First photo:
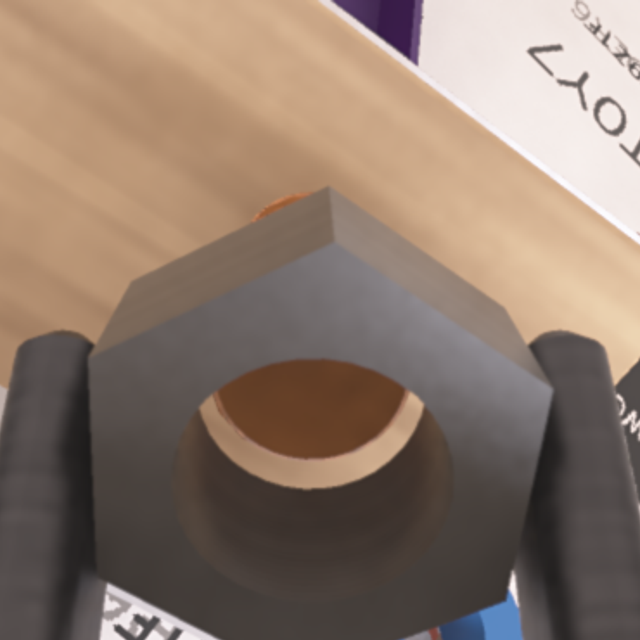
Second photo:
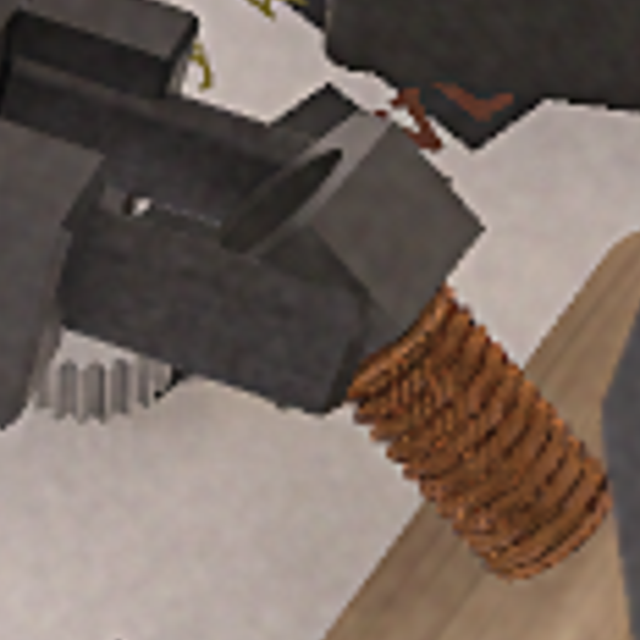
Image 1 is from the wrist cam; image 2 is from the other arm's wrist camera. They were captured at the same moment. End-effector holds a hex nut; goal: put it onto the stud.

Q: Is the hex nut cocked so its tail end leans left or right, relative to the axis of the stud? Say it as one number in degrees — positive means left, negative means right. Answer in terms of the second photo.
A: 0
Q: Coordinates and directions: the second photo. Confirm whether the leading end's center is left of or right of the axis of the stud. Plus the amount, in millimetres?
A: 0 mm
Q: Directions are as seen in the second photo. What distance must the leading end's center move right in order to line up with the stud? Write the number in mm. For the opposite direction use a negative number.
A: 0
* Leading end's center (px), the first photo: (311, 390)
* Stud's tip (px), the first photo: (311, 375)
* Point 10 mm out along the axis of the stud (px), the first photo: (311, 438)
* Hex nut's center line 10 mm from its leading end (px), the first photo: (312, 458)
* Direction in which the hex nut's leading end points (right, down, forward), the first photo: [-0.01, -0.45, 0.89]
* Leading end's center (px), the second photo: (365, 311)
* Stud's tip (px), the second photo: (382, 330)
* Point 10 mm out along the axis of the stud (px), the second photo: (316, 254)
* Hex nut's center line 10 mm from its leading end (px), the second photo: (299, 235)
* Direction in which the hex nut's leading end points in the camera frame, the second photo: [0.66, 0.72, 0.23]
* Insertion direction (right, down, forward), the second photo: [0.66, 0.72, 0.22]
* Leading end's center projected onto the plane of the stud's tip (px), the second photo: (381, 330)
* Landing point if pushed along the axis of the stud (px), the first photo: (311, 375)
